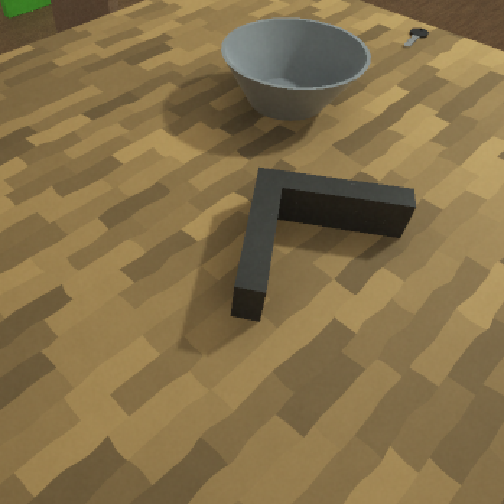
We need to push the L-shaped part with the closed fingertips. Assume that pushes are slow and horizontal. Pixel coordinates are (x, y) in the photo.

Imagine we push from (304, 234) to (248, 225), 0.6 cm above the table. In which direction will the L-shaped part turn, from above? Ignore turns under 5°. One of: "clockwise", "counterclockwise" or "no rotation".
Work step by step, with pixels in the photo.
In the photo, it goes mostly left.
The center of mass is at (297, 223). Projected to the push's height, it's at (295, 232).
The push's line passes through the center of mass.
Pushing left, through the center of mass, slides it with almost no turn.
Answer: no rotation
